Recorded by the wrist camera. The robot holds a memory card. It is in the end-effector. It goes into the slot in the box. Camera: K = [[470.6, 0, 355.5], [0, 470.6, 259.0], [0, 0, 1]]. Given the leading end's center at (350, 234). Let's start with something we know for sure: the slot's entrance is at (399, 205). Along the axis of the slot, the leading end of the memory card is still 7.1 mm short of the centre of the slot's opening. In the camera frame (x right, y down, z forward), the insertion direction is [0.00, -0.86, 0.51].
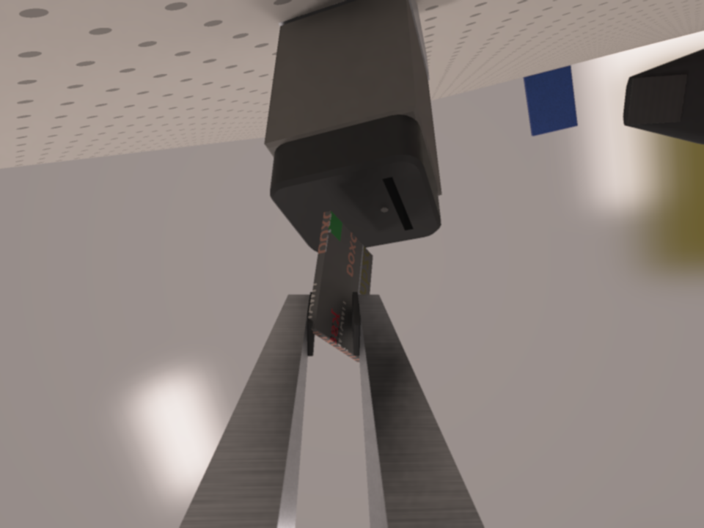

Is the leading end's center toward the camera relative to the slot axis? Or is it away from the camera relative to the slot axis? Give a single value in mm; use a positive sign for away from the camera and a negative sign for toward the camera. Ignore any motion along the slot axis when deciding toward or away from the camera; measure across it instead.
+3.0
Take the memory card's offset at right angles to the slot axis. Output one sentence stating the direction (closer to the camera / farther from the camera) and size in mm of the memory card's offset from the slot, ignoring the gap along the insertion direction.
The memory card is 3.0 mm farther from the camera.
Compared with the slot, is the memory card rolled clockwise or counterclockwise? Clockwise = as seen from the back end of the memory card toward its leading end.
counterclockwise
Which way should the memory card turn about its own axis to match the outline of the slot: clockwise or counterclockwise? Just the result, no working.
clockwise
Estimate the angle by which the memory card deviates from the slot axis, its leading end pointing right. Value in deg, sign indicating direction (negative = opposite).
+5
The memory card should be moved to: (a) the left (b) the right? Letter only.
b
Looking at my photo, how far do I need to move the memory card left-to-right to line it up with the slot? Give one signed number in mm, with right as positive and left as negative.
+13.6 mm
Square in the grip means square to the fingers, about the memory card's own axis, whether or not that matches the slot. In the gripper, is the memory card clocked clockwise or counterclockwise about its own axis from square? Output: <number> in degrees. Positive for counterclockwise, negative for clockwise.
+31
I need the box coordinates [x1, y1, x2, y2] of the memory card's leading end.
[324, 210, 373, 256]
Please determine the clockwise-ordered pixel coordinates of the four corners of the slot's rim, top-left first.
(382, 178), (392, 176), (413, 229), (404, 230)
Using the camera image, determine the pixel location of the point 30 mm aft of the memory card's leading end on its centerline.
(338, 339)
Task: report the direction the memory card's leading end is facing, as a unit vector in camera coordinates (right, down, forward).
[0.09, -0.87, 0.49]
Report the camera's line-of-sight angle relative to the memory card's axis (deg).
58°
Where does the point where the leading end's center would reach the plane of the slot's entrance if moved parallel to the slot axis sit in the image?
(350, 213)
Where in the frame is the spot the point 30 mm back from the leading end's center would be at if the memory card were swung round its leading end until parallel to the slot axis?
(349, 338)
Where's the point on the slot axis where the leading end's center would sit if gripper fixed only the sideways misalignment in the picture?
(400, 227)
